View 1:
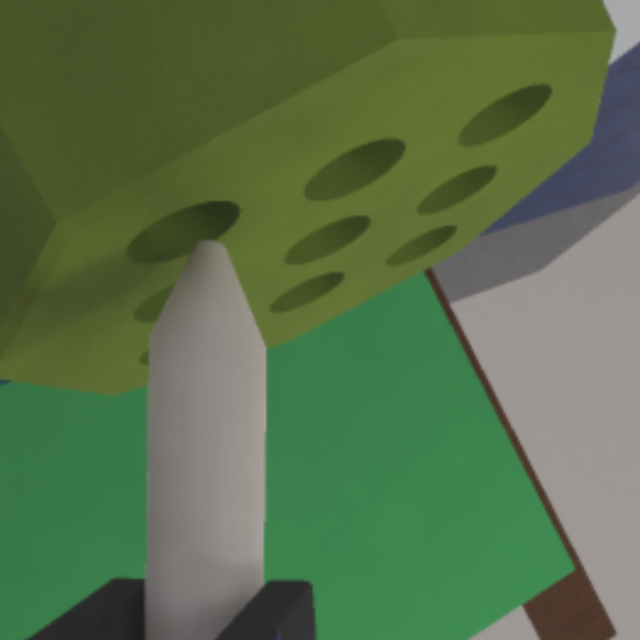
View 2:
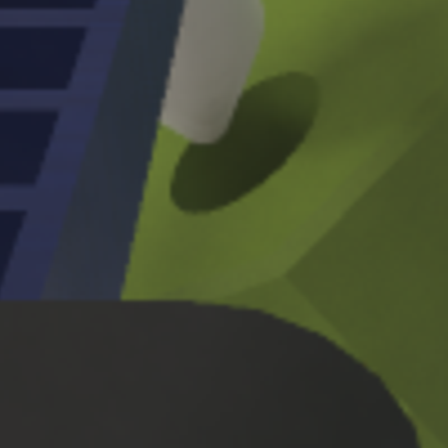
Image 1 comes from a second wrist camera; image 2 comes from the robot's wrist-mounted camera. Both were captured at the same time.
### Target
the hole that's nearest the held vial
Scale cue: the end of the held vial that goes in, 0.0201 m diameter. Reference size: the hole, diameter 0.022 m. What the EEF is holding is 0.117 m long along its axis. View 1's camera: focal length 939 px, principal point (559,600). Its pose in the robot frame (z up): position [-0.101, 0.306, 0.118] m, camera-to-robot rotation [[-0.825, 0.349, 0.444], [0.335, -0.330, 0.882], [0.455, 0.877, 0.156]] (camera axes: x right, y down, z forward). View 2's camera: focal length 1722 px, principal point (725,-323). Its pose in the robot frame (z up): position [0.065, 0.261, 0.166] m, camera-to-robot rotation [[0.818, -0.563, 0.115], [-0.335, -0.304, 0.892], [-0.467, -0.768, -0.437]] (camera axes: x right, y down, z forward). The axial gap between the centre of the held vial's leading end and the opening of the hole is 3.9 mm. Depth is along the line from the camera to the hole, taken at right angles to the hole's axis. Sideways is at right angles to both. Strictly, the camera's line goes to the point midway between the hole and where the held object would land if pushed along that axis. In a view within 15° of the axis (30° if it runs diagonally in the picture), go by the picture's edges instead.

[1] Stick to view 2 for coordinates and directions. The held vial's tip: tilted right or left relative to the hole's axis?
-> left
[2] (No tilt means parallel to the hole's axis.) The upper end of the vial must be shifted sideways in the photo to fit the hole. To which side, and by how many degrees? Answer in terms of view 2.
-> Left, 15°
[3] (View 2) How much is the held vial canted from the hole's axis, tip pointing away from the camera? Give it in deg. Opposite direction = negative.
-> 26
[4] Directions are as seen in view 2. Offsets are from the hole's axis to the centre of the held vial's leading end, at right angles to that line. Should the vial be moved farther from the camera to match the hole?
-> No
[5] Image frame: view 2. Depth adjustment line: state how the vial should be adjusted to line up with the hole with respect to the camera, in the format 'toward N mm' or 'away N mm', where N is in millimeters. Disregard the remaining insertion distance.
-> toward 2.2 mm
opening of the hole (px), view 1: (184,233)
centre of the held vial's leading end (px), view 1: (210,245)
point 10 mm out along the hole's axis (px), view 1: (212,284)
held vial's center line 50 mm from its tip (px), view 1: (206,521)
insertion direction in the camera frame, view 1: [-0.45, -0.88, -0.16]
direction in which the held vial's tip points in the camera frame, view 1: [0.01, -1.00, 0.00]
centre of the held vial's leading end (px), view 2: (207,127)
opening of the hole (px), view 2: (245,140)
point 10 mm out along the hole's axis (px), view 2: (197,87)
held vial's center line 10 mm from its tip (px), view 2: (191,77)
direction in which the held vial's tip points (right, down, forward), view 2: [0.00, 0.77, 0.64]
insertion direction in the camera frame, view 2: [0.47, 0.77, 0.44]
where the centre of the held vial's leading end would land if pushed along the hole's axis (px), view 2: (226,147)
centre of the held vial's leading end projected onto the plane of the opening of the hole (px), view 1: (199,225)
